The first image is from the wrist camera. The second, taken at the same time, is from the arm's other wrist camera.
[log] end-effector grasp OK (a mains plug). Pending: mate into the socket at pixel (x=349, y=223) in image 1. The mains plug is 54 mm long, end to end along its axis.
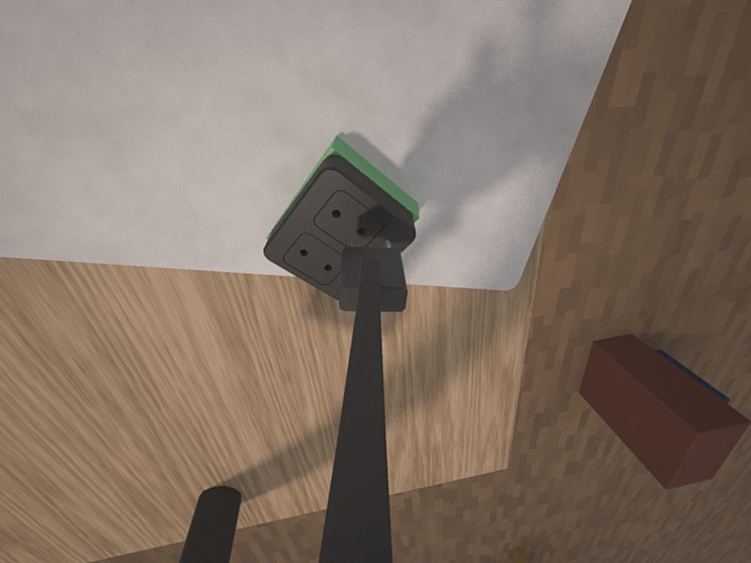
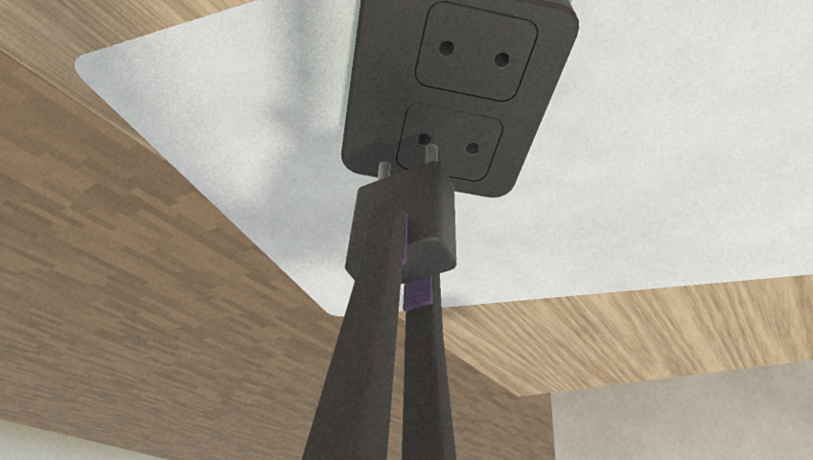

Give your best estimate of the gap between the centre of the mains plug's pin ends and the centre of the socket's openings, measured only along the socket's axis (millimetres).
9.1 mm
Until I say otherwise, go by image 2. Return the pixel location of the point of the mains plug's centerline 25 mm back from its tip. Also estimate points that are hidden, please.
[404, 202]
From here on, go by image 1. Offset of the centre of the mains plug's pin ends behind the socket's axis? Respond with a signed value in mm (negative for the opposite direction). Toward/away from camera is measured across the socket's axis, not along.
6.5
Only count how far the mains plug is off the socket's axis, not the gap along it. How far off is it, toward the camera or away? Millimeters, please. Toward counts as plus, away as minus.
-6.5 mm
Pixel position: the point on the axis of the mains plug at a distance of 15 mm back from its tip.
[371, 255]
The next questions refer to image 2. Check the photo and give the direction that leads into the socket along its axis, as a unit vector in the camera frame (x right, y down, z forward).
[0.02, -0.68, 0.74]
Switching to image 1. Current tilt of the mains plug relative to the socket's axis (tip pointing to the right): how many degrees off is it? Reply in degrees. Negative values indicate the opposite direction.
-1
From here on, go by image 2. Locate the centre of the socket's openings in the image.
[448, 144]
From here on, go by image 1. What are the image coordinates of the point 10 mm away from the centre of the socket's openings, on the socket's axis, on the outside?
[348, 231]
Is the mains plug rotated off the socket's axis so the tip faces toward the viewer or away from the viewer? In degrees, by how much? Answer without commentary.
away, 2°
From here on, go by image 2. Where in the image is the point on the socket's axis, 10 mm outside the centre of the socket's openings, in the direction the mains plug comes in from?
[448, 159]
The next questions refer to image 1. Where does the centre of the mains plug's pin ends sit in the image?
[370, 242]
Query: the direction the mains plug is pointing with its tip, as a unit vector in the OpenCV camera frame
[-0.03, -0.60, 0.80]
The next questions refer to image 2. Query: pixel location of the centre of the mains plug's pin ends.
[407, 156]
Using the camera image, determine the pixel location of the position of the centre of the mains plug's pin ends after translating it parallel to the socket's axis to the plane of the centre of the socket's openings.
[408, 142]
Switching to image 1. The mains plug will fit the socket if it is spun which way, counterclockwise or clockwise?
clockwise
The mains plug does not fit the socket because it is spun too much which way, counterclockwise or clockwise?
counterclockwise
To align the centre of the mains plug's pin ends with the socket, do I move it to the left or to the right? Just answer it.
left
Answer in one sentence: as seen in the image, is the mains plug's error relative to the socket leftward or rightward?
Its error is rightward.
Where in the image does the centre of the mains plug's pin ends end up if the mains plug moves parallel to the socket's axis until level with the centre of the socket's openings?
[370, 234]
